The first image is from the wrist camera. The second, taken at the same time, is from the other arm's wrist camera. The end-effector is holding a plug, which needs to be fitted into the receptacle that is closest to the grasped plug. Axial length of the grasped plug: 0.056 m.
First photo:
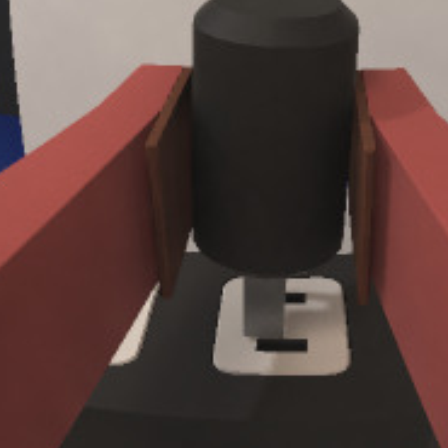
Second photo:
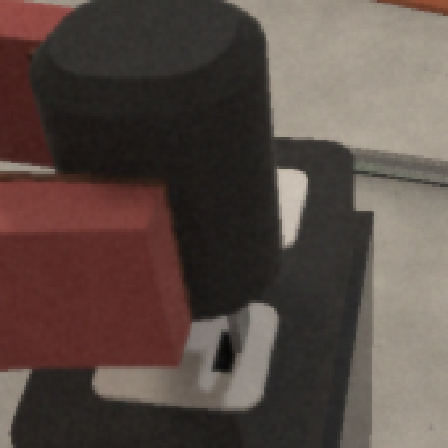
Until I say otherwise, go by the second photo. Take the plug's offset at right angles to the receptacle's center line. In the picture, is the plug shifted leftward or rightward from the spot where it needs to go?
It's shifted rightward.
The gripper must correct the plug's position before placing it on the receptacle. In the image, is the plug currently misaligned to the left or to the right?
To the right
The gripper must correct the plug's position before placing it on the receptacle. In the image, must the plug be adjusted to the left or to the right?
To the left
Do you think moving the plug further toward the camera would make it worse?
No
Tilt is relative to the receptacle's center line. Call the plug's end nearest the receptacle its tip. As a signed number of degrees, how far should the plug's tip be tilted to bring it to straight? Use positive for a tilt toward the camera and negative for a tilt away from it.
+2.7°
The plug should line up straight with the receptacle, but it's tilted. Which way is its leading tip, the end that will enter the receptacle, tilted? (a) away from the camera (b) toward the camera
a
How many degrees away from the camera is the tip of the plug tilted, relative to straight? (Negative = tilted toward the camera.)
2.7°
